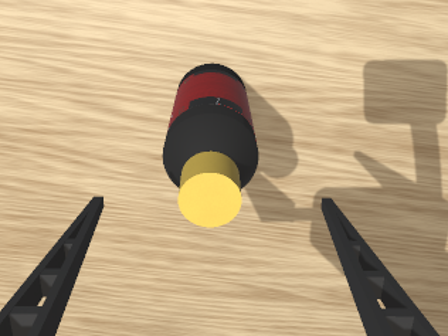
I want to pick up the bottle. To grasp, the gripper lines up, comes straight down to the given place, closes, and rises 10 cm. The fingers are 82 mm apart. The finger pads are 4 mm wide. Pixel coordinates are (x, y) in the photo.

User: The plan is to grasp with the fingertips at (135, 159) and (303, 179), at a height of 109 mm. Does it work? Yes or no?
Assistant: Yes
